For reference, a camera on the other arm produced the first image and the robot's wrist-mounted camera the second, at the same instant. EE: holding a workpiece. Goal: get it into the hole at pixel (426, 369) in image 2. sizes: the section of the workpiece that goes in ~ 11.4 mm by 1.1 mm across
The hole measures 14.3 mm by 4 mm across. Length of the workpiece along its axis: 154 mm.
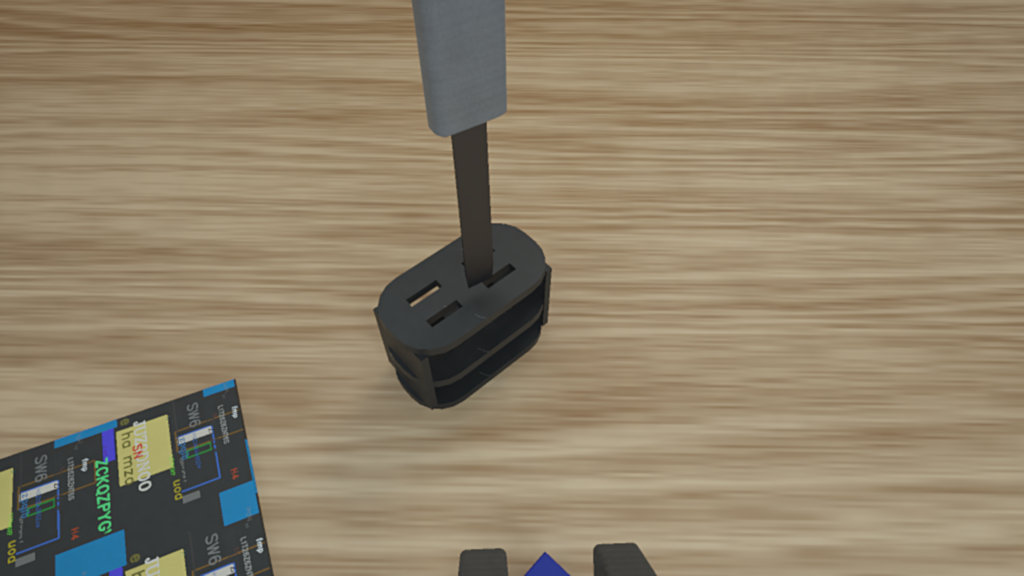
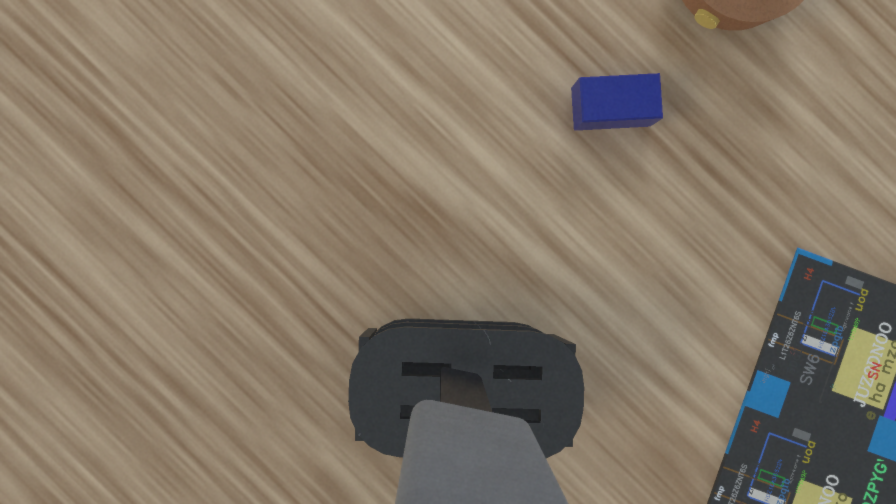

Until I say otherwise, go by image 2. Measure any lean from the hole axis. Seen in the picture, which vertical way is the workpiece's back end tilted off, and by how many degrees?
Down, 2°
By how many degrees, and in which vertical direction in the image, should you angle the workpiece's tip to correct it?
2° down
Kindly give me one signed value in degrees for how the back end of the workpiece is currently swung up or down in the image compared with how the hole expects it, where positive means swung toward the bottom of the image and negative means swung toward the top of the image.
+2°
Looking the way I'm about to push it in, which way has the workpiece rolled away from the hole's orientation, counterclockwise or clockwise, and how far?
Clockwise, 10°.
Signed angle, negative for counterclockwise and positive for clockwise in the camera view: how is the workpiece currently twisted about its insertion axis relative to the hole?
10°
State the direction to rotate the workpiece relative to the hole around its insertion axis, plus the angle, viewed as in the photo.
counterclockwise, 10°
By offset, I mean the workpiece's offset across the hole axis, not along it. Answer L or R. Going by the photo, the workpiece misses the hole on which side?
R
